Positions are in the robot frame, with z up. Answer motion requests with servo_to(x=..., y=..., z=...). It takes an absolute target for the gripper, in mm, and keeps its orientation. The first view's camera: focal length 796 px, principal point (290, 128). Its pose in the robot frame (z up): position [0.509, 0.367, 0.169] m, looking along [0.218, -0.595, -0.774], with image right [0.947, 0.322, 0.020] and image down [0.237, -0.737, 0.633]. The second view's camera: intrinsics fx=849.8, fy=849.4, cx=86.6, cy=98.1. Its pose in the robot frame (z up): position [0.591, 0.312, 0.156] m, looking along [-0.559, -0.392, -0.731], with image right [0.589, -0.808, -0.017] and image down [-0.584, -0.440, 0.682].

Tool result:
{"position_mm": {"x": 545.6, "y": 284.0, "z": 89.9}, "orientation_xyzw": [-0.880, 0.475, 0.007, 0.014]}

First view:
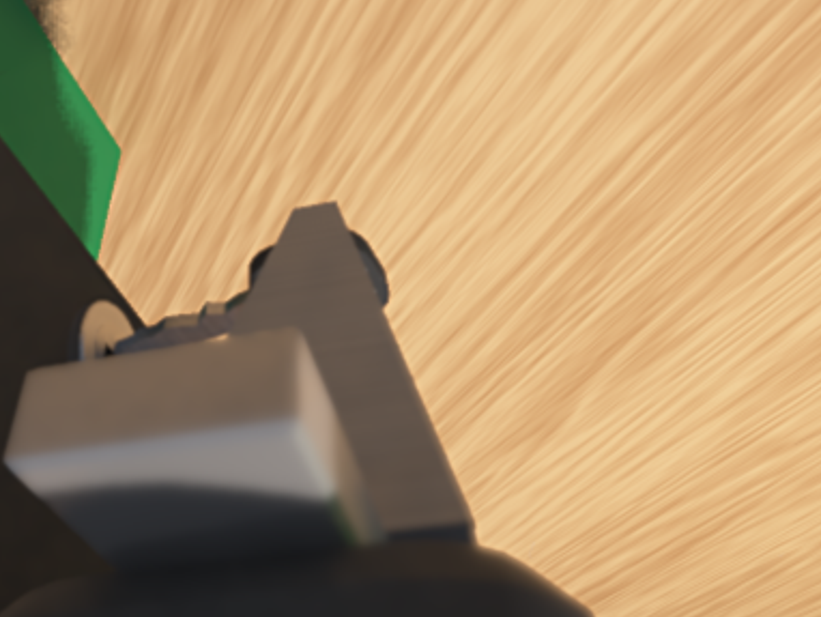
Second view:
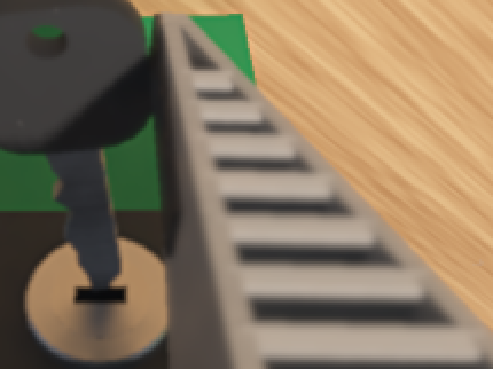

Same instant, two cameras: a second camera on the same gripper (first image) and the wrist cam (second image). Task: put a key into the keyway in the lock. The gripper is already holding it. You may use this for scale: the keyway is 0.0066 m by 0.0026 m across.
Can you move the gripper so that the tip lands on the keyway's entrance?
servo_to(x=545.5, y=283.7, z=91.7)
